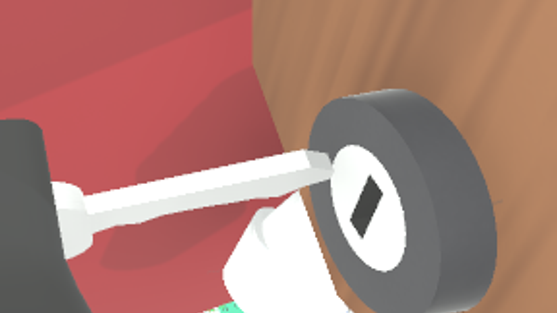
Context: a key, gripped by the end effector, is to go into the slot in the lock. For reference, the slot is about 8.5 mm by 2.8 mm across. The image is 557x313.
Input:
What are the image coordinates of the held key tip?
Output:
(329, 166)
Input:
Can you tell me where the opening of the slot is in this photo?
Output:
(366, 207)
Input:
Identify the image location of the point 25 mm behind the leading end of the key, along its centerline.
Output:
(111, 211)
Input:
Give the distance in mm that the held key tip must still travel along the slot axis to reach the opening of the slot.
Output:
1.4 mm
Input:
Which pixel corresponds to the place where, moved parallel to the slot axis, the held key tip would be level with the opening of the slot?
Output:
(340, 164)
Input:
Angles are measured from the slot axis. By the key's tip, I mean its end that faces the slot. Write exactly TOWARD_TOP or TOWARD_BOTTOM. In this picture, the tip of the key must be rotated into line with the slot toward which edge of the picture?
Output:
TOWARD_BOTTOM
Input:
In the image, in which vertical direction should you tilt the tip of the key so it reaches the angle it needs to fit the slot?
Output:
Down
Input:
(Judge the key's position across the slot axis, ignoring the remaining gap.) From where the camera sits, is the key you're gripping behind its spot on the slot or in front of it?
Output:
Behind
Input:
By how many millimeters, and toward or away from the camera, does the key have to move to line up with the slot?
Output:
2.8 mm toward the camera.
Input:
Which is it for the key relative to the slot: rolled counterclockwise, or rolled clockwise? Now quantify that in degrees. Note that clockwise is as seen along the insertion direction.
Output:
Clockwise, 15.0°
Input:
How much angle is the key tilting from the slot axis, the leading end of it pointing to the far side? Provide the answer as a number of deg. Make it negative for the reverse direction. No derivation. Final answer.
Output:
-11.5
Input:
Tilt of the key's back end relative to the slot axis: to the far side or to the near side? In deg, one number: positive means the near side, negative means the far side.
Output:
-11.5
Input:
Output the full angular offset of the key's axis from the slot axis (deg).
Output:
11.6°
